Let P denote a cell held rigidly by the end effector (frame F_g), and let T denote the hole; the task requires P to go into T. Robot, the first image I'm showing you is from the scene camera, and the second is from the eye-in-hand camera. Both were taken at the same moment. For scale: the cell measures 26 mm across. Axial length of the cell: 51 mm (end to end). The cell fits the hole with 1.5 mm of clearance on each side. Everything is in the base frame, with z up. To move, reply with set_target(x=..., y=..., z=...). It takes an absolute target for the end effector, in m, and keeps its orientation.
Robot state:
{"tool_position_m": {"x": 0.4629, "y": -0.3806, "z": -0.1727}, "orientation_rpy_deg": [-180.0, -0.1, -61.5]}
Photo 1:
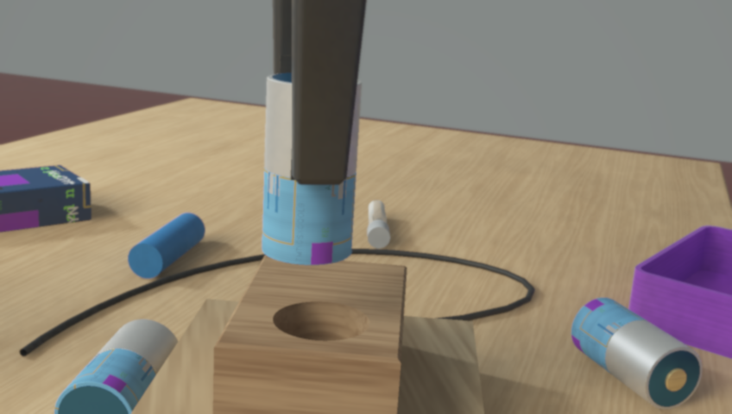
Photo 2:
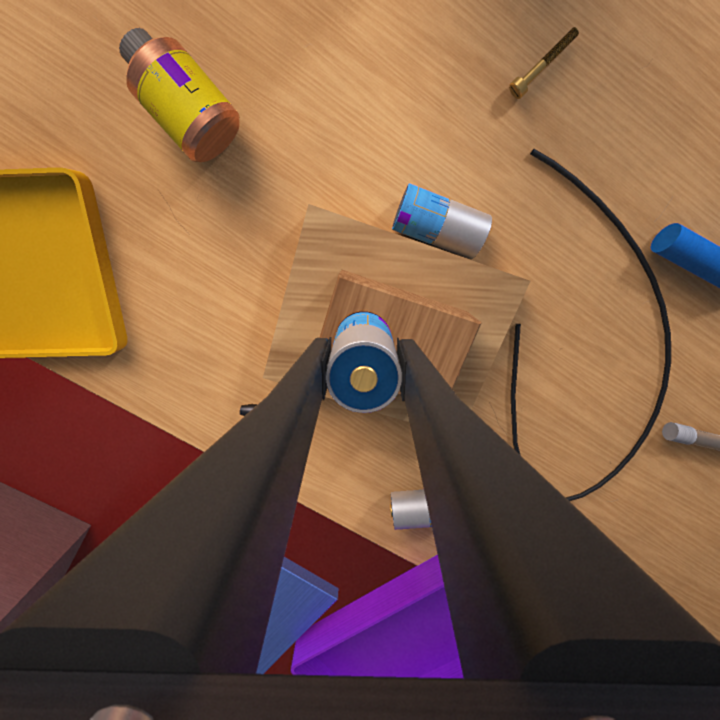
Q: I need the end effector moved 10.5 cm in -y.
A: set_target(x=0.4629, y=-0.4856, z=-0.1727)
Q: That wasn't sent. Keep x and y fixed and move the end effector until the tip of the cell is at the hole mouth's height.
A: set_target(x=0.4629, y=-0.3806, z=-0.1946)
